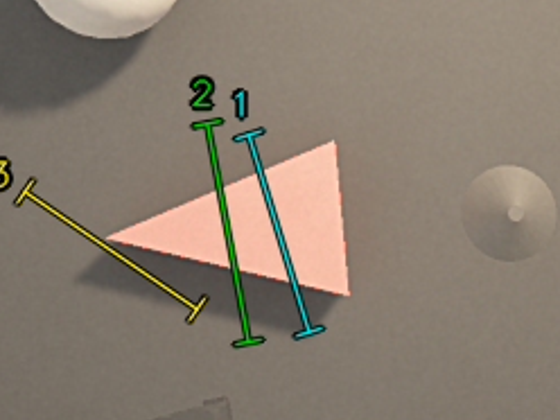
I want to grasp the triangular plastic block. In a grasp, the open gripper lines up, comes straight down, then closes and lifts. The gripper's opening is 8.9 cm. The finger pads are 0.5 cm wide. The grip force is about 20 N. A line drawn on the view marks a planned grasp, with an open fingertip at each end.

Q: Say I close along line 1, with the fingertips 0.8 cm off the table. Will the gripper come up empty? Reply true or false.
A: false
